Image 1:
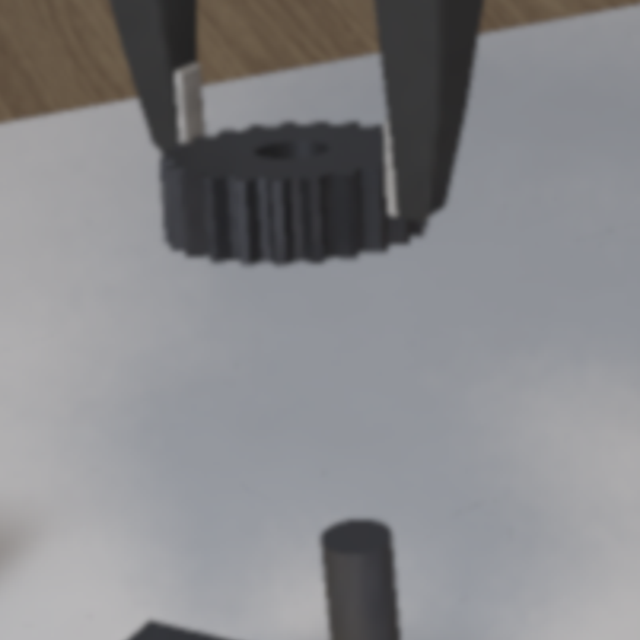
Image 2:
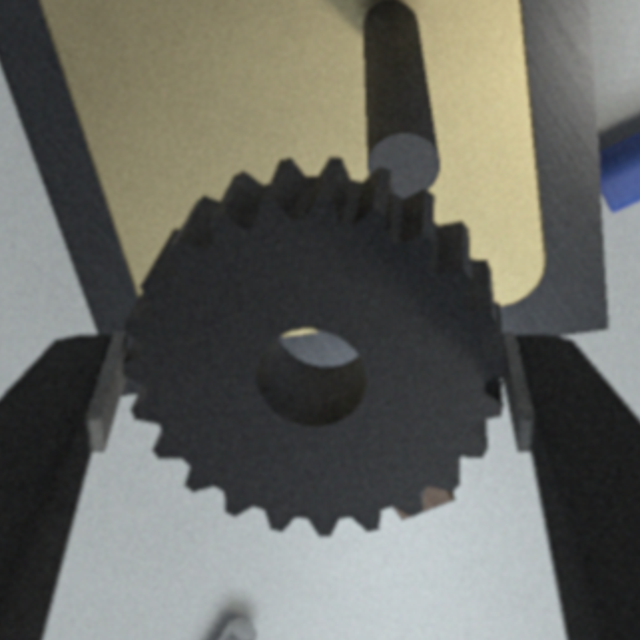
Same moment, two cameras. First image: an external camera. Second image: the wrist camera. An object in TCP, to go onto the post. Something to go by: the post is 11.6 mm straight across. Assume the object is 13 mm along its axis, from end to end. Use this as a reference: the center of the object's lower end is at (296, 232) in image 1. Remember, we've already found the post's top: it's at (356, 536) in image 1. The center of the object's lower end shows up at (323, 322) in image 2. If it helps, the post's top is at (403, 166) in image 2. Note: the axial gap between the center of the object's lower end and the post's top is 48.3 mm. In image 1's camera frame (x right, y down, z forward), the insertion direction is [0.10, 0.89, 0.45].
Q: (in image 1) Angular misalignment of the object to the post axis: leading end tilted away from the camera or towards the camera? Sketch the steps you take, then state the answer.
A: If it were straight, the object would be seen about 66° from end-on
It's seen about 76° from end-on
Its rear end leans 76 - 66 = 10° away from the camera, so its leading end points towards the camera
Answer: towards

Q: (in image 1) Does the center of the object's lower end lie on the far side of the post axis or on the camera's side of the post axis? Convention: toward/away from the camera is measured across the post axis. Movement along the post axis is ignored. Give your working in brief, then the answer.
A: Image 1: leading end at (296, 232), post at (356, 536)
Image 2: leading end at (323, 322), post at (403, 166)
Let g be the gap along the axis, d the offset away from image 1's camera, and s the offset to the right in image 1
s ≈ -5.1 mm
In image 1 it looks 47.9 mm out along the axis: 0.87 g + 0.49 d = 47.9
In image 2 it looks 17.2 mm out along the axis: 0.47 g - 0.71 d - 0.52 s = 17.2
Solving: g = 48.5 mm, d = 11.6 mm
Answer: far side

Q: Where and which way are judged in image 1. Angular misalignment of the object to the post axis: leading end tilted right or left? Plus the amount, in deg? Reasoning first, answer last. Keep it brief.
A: Leading end at (296, 232)
10 mm back along its center line: (292, 169)
If it were straight, that would be at (290, 172)
The difference has a component of 2.4 px right
At about 6.49 px/mm, that's 2.4 / 6.49 = 0.4 mm
Its rear end leans asin(0.4 / 10) = 2° that way, so its leading end points left
Answer: left, 2°
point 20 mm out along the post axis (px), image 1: (346, 424)
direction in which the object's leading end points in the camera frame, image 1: [0.06, 0.95, 0.30]
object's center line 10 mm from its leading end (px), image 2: (314, 364)
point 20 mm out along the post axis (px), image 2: (410, 233)
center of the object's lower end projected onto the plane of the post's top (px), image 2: (329, 137)
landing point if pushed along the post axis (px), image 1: (321, 504)
